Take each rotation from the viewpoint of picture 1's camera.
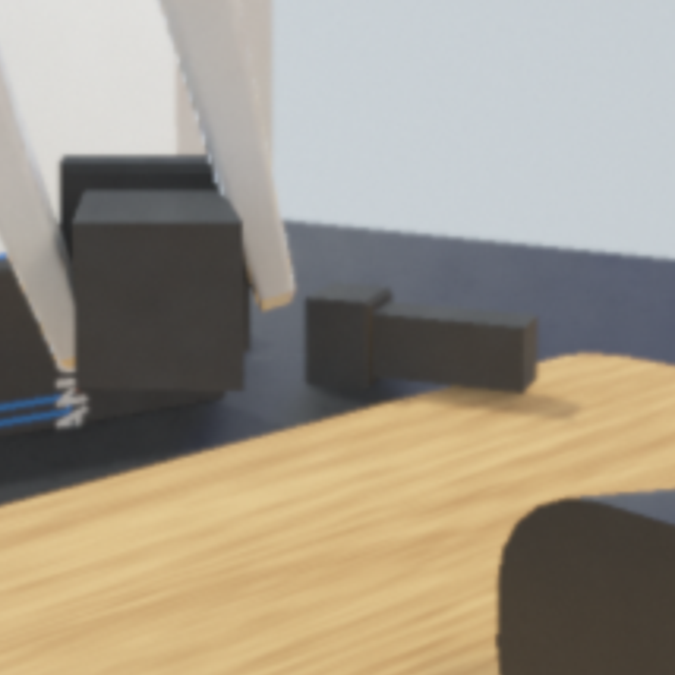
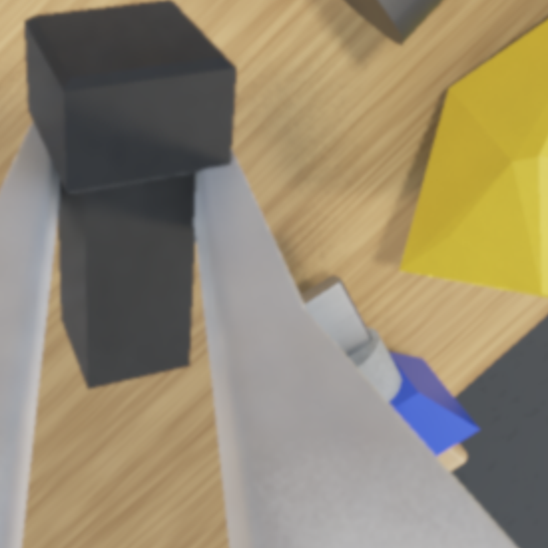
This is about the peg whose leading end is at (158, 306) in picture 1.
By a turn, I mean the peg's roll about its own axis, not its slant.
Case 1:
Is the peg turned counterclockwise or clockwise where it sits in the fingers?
clockwise
